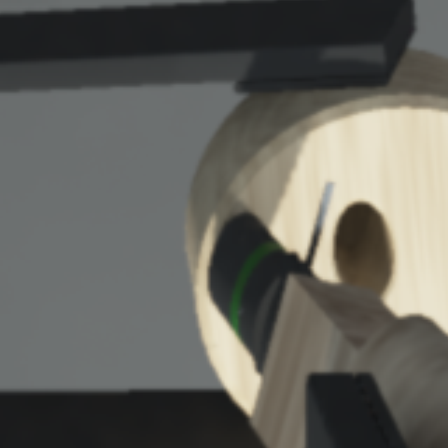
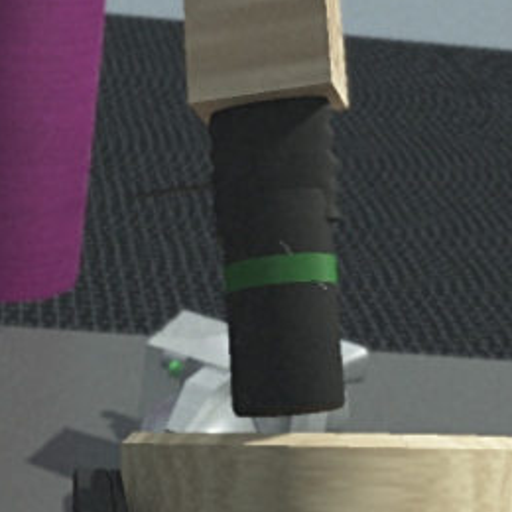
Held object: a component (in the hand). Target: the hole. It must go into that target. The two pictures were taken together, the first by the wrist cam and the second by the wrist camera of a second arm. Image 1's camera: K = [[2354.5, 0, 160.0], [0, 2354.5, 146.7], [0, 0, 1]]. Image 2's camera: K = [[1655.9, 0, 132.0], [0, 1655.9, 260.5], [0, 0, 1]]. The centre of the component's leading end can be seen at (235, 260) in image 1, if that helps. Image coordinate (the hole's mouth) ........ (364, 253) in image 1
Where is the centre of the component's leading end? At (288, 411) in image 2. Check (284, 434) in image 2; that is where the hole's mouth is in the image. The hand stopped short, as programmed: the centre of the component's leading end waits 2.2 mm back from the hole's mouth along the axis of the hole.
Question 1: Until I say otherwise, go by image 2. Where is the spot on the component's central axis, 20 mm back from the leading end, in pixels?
(276, 218)

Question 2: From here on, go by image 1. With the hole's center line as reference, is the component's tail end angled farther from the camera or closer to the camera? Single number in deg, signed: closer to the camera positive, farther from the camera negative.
1

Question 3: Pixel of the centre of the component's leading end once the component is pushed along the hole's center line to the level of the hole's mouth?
(233, 253)

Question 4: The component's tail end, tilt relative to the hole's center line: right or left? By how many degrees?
9° right

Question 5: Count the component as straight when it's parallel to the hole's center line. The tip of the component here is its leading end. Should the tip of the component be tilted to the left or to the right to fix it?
The tip should be tilted to the right.

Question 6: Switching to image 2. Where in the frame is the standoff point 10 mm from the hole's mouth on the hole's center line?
(285, 341)

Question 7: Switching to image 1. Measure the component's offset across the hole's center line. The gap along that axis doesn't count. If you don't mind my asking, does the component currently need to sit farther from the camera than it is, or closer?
farther

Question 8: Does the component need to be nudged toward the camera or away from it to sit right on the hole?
Away from it

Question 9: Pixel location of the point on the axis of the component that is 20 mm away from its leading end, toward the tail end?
(279, 316)

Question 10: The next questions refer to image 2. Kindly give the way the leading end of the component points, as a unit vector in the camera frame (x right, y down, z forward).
[0.04, 0.97, -0.26]

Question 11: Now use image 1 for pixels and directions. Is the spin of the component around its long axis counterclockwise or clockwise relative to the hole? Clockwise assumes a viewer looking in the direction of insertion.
clockwise

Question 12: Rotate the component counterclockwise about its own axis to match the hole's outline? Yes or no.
yes

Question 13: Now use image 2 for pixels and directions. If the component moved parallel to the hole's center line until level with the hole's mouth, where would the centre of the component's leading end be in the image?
(288, 433)

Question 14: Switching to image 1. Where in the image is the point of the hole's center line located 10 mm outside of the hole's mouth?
(376, 286)

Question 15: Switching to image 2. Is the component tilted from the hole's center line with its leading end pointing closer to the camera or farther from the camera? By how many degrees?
8° closer

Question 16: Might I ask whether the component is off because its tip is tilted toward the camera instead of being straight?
Yes
